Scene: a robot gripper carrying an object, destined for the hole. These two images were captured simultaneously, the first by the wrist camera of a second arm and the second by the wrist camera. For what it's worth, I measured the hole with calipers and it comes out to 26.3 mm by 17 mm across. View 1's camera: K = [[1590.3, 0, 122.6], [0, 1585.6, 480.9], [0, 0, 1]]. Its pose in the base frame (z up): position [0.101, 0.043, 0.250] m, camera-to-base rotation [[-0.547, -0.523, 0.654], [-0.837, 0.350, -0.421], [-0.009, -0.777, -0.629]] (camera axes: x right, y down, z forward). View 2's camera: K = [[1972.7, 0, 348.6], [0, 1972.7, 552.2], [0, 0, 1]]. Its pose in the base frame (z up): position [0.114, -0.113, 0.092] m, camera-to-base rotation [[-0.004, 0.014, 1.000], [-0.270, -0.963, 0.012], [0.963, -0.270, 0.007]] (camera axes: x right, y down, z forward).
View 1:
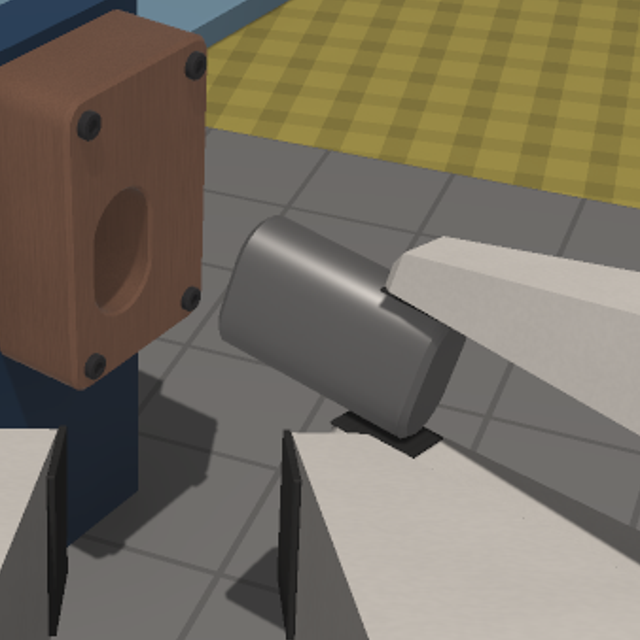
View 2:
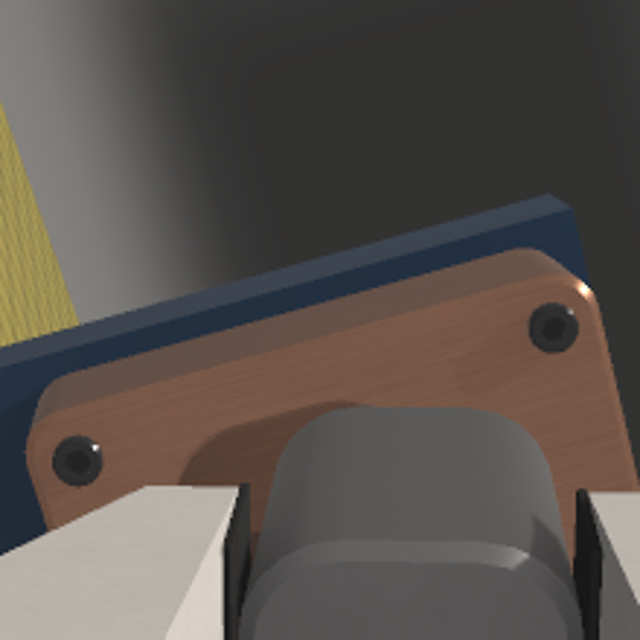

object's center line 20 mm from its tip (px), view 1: [342, 326]
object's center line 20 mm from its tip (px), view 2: [411, 560]
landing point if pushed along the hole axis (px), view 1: [99, 217]
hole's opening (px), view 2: [295, 494]
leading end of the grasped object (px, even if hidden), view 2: [413, 487]
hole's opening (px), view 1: [123, 252]
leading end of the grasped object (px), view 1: [248, 276]
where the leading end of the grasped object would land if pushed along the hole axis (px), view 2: [375, 406]
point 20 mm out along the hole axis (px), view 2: [308, 547]
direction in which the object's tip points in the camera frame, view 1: [-0.78, -0.48, 0.40]
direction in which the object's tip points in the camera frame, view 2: [0.04, -0.33, 0.94]

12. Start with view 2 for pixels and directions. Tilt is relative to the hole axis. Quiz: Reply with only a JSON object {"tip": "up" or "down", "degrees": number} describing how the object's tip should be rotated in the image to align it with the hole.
{"tip": "down", "degrees": 2.4}

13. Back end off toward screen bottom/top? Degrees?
Toward screen bottom, 2.4°
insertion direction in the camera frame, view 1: [-0.78, -0.39, 0.49]

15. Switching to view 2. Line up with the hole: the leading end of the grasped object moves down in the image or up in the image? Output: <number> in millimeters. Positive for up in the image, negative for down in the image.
-9.5
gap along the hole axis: 34.1 mm

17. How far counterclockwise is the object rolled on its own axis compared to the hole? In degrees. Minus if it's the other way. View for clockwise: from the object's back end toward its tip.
-15.1

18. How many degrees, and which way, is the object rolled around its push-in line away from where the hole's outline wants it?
15.1° clockwise.

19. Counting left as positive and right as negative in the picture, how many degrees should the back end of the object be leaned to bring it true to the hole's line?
-7.0°

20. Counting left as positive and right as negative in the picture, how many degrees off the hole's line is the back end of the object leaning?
7.0°
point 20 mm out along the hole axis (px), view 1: [206, 285]
